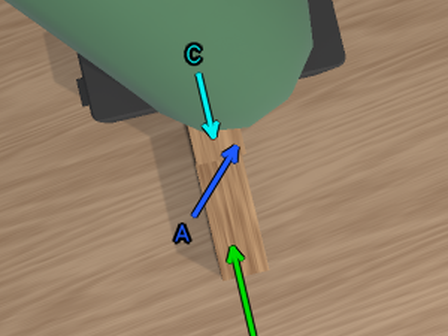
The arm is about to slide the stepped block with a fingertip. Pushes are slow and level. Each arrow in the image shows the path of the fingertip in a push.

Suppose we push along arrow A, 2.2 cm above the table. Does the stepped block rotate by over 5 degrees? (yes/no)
no
